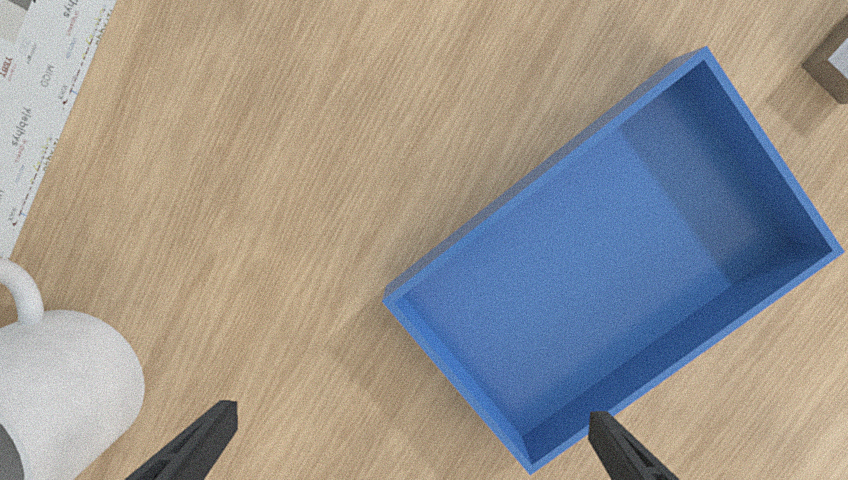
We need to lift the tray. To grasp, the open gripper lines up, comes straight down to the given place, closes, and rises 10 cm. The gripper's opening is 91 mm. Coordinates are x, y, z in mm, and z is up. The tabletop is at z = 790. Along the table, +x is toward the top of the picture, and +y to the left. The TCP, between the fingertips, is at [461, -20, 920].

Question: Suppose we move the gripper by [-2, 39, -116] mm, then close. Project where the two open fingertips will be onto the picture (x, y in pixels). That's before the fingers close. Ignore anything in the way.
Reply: [246, 295] and [430, 301]

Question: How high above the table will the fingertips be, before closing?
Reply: 14 mm

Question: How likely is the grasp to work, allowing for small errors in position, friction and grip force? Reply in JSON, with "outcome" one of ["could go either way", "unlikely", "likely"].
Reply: {"outcome": "likely"}

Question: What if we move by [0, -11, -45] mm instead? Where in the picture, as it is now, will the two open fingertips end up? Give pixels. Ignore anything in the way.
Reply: [317, 347] and [576, 355]

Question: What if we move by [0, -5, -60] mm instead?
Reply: [311, 332] and [549, 339]
